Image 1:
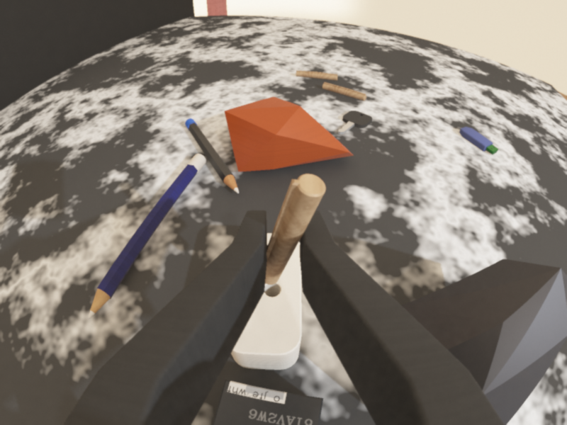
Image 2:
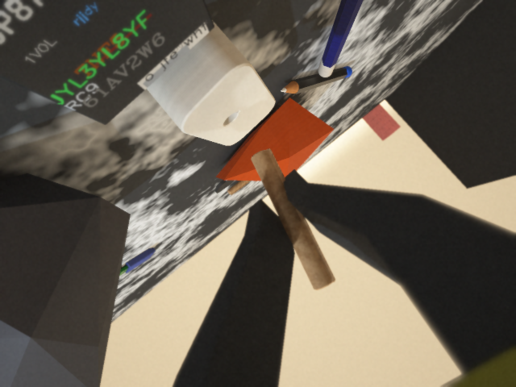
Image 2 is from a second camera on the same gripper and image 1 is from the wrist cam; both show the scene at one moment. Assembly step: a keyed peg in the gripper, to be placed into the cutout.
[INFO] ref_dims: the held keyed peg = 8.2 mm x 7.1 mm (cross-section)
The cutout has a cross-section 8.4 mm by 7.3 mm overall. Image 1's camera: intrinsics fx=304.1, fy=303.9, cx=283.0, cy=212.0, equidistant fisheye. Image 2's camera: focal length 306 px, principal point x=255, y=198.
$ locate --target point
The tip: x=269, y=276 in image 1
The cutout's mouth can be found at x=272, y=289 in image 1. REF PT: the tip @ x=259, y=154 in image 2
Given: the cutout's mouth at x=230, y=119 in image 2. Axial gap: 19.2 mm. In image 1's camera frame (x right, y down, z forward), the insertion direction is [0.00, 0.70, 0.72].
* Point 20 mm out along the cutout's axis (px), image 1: x=270, y=263
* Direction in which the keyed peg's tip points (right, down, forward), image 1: [-0.22, 0.58, 0.78]
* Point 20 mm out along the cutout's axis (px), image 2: x=263, y=157
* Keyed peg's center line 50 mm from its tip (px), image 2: x=319, y=278
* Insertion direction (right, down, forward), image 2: [-0.64, -0.76, 0.09]
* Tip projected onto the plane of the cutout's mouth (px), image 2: x=226, y=116
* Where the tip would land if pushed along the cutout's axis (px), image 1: x=271, y=300
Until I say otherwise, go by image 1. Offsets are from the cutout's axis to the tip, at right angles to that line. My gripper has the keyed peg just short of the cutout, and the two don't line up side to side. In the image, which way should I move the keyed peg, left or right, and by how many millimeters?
Right, 0.7 mm
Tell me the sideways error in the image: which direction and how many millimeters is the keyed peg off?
Left, 0.7 mm
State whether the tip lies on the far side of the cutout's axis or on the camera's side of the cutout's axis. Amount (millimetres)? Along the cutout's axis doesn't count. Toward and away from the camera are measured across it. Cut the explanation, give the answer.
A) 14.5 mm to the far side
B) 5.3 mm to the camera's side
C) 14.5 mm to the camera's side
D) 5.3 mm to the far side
B
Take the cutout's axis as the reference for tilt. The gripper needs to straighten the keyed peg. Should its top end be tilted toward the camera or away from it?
away
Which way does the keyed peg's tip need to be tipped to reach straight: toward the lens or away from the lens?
Toward the lens, by 9°.
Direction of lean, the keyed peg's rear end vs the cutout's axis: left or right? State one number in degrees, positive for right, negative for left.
12
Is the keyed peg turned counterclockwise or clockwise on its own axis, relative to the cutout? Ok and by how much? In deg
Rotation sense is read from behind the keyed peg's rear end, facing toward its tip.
Counterclockwise, 1°
